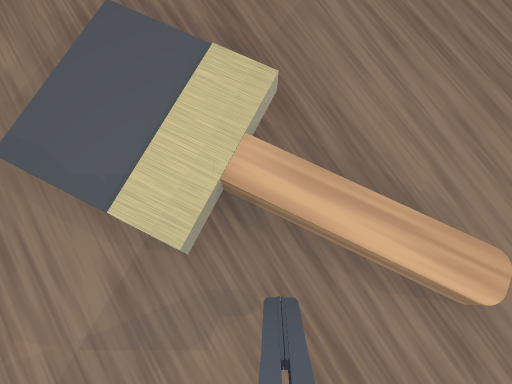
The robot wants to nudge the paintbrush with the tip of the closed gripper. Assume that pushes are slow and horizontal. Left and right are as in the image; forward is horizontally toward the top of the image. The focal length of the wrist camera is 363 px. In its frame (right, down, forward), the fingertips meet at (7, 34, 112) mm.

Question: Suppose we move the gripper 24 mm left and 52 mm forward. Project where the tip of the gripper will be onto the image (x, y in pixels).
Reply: (207, 146)

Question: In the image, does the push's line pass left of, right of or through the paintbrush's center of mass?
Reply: Through it

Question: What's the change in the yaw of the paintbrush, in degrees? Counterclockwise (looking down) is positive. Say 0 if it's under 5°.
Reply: 0
